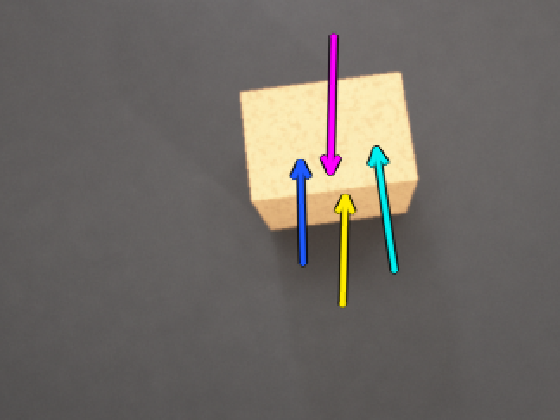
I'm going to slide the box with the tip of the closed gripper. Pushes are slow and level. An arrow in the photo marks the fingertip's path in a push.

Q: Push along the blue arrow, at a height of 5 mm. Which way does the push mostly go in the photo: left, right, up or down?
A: up

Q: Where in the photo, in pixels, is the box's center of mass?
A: (330, 157)

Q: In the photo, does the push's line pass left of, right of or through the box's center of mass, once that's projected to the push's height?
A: Left of it

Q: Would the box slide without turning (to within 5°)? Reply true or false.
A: false
